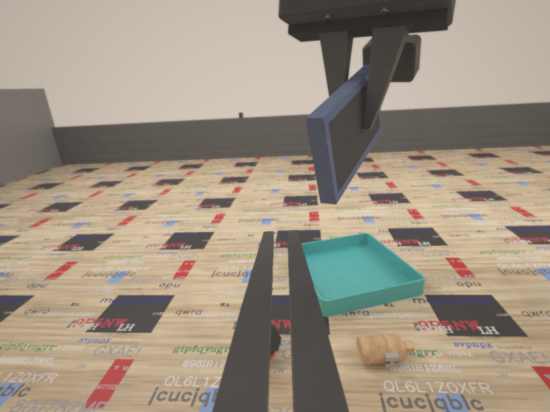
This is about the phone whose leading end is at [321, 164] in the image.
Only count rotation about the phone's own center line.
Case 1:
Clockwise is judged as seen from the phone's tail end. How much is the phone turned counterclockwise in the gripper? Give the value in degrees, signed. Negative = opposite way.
-4

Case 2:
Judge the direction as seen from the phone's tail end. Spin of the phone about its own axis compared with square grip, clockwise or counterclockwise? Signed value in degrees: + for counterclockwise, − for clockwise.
-4

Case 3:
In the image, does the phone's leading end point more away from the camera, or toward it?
Toward

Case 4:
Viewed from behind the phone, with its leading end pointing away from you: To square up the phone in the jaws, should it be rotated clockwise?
No

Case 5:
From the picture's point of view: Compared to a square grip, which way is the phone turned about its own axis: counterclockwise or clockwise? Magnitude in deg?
Counterclockwise, 4°
